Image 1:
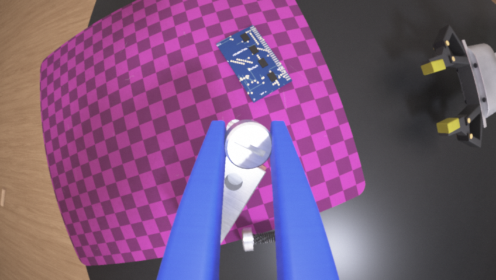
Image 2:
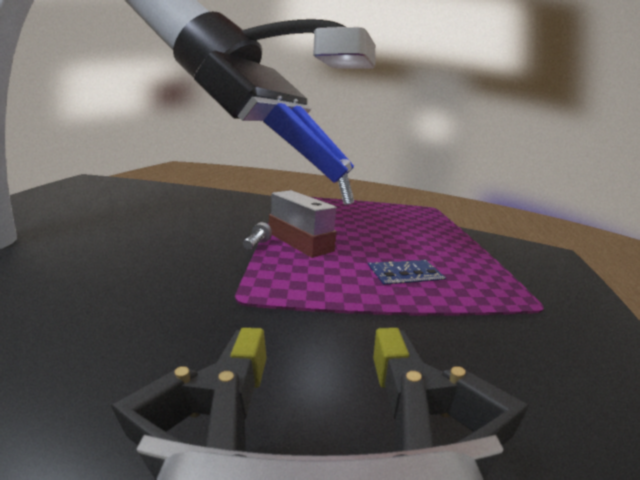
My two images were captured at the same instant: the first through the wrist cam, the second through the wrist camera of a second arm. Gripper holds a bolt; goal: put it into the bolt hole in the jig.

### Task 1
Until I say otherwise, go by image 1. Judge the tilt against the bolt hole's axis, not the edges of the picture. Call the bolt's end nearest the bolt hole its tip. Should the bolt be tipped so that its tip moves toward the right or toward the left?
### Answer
Its tip should move toward the right.

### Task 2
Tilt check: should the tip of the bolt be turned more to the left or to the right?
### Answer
right

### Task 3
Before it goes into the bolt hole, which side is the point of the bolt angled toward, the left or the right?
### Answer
It's angled toward the left.

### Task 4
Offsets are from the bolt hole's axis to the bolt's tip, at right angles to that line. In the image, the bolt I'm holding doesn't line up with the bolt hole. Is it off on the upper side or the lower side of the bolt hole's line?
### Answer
upper

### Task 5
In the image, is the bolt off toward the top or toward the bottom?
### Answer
Top

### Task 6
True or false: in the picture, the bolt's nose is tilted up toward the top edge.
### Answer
True

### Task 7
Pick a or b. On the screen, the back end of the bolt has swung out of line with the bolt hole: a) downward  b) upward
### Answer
a

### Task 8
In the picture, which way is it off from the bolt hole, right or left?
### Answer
right
